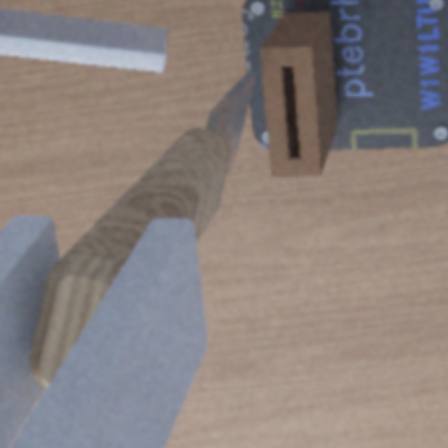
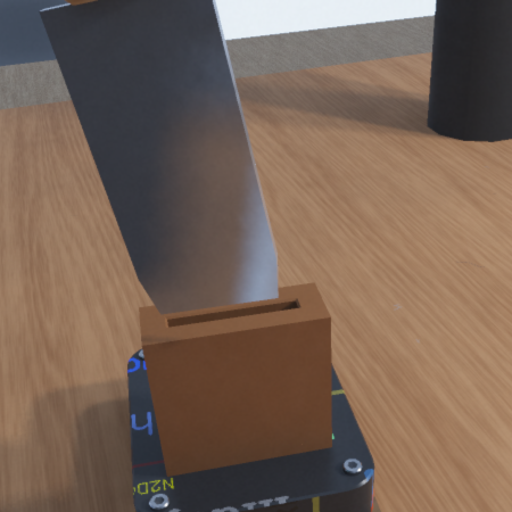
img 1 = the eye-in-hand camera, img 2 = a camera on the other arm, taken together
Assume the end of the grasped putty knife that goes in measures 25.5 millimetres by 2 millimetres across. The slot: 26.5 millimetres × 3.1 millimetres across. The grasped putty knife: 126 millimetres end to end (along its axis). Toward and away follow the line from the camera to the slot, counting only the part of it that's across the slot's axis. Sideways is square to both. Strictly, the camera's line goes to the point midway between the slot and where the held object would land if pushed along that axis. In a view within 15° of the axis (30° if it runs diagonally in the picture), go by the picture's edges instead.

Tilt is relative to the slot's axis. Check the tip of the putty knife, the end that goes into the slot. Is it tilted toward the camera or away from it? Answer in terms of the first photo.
Away from it

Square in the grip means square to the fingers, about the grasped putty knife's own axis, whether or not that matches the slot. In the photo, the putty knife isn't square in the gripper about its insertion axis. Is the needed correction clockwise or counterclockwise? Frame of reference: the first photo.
Counterclockwise

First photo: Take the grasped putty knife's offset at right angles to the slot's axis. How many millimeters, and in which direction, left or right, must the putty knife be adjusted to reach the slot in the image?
10.6 mm, right

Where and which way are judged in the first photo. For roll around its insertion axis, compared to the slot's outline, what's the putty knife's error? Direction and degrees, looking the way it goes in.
Clockwise 16.2°
